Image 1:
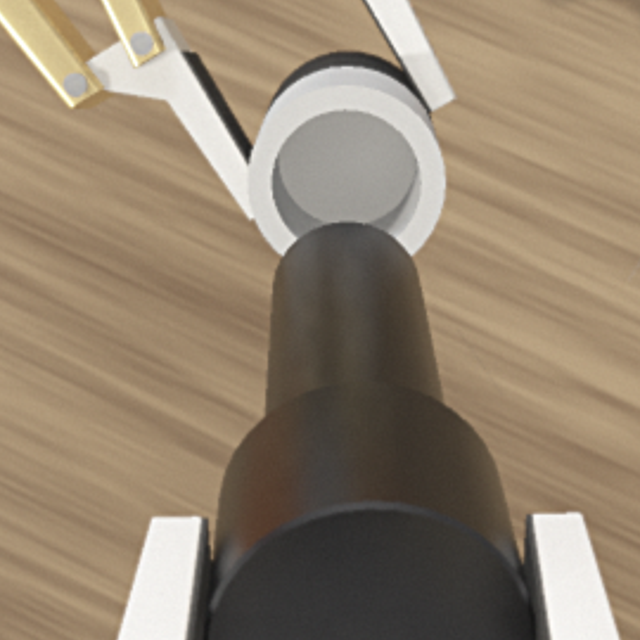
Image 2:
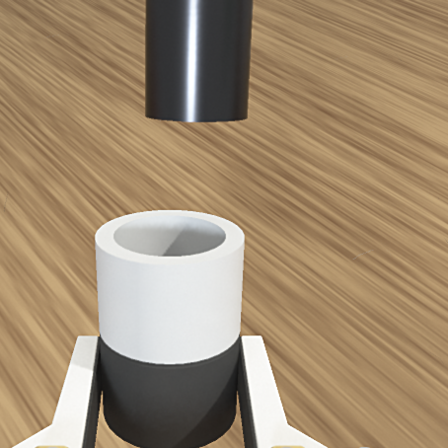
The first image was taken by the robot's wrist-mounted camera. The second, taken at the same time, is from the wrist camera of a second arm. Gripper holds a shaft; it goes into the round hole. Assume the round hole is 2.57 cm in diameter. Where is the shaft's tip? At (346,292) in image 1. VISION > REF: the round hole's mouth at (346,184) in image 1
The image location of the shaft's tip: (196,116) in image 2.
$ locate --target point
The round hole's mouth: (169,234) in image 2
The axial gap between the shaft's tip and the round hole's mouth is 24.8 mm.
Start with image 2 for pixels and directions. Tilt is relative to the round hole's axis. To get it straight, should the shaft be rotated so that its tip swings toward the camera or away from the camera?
Away from the camera
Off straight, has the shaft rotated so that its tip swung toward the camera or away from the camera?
Toward the camera
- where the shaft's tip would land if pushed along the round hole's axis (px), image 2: (194,218)
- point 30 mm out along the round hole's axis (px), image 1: (344,225)
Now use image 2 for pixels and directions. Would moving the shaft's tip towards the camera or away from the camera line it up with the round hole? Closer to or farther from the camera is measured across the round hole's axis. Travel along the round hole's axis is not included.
towards
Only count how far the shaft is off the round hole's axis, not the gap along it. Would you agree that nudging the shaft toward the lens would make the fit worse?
No
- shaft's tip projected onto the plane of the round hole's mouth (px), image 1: (347,252)
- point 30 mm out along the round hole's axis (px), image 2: (169,101)
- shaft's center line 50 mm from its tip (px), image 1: (356,434)
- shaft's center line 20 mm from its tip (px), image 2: (198,24)
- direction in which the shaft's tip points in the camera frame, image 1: [-0.04, -0.34, 0.94]
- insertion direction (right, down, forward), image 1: [0.00, -0.27, 0.96]
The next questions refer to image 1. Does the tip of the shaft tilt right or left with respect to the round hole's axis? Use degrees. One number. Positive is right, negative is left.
-2
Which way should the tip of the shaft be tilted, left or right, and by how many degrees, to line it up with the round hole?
Right, 2 degrees
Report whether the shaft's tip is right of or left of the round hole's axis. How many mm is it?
right, 0.2 mm
